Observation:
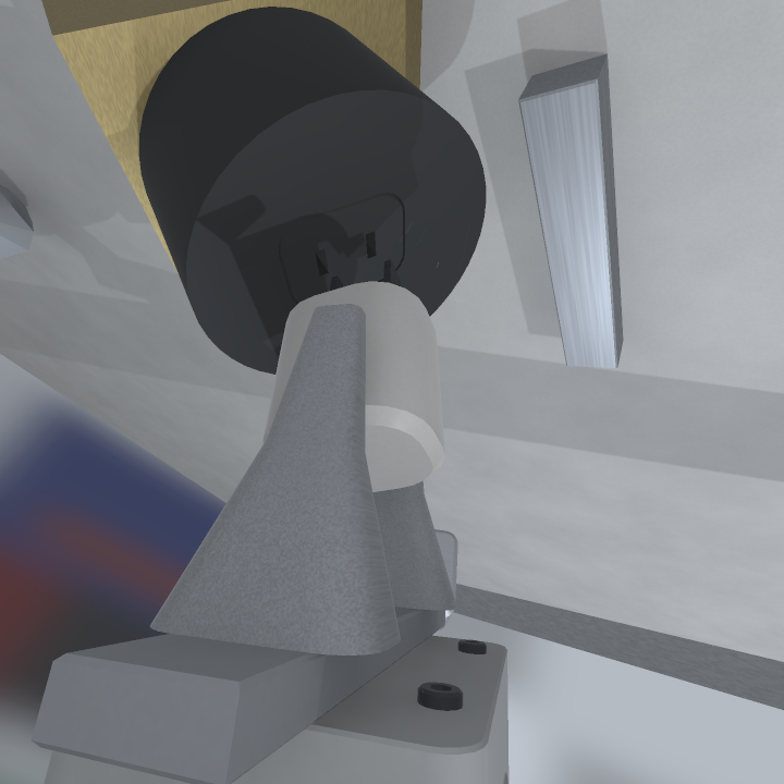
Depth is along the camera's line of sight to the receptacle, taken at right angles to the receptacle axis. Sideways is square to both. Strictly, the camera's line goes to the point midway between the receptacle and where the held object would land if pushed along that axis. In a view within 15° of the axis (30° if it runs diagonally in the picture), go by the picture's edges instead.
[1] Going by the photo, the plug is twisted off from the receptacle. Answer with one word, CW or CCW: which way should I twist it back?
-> CW
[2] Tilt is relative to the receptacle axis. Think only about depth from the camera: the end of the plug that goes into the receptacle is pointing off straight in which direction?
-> Away from the camera
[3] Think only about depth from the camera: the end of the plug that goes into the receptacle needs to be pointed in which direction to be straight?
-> Toward the camera
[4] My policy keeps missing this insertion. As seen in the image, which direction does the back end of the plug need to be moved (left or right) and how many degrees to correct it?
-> Right, 25 degrees
